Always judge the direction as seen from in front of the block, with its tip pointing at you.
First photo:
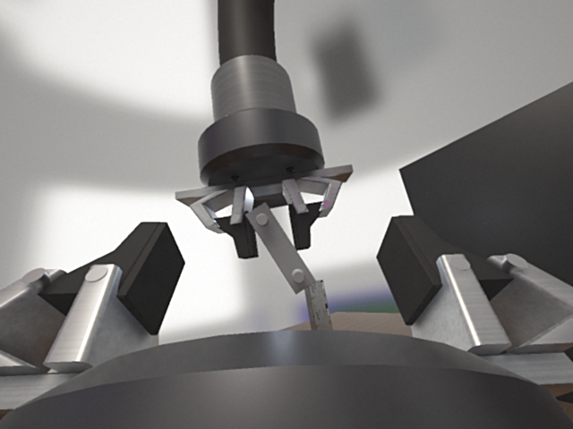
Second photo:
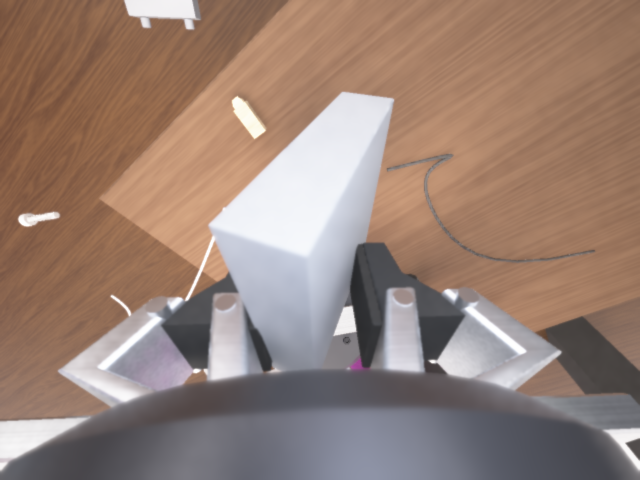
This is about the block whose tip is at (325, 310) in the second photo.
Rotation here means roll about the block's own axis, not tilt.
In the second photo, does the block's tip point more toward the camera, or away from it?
Away
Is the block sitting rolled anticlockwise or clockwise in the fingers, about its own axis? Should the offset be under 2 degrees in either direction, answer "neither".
Anticlockwise
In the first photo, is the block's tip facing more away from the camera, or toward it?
Toward
